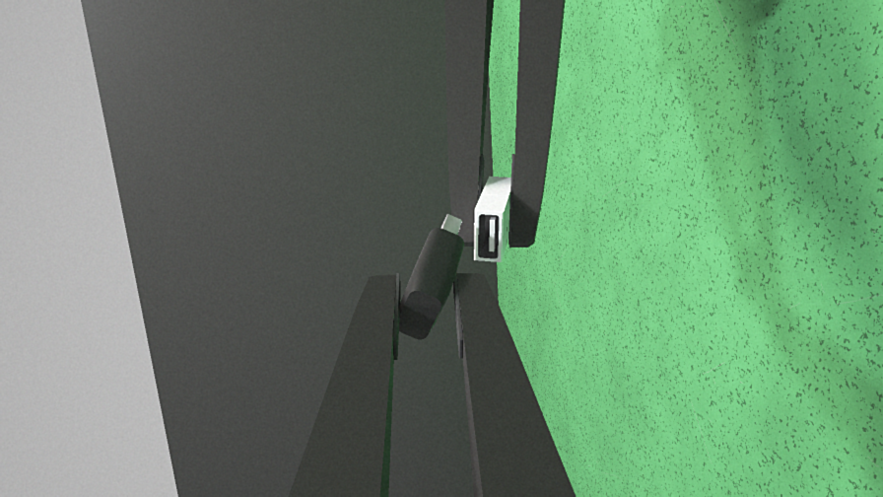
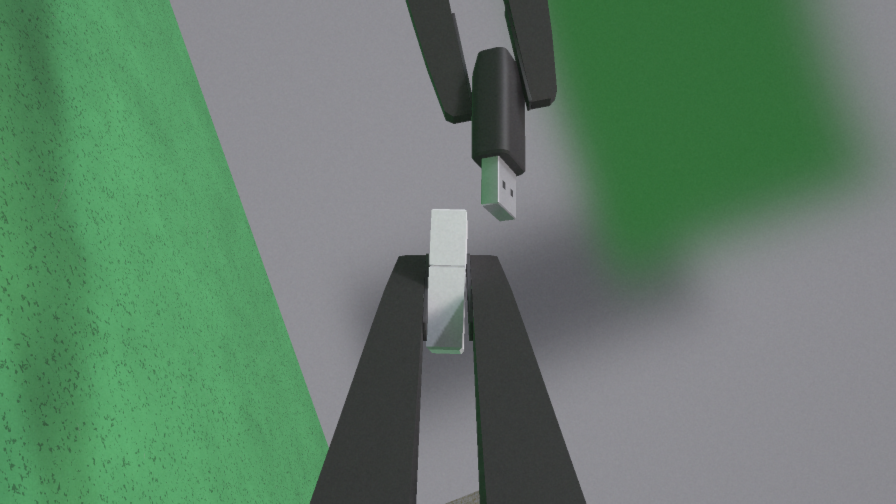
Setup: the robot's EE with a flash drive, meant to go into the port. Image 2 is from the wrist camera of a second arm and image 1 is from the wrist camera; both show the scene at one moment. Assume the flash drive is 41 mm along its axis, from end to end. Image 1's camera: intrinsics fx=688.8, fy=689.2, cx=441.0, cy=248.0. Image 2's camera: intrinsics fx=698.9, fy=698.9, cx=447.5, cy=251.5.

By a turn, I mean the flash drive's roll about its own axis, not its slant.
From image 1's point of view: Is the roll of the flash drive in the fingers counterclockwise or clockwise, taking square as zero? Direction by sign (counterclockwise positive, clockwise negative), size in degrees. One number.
-22
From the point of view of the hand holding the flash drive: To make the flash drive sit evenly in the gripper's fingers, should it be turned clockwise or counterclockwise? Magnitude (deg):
Counterclockwise, 22°
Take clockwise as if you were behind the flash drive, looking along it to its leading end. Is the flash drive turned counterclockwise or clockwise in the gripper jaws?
Clockwise
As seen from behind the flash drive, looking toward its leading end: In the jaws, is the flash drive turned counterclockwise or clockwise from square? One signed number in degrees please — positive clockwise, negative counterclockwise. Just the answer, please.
22
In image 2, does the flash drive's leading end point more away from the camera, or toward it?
Toward
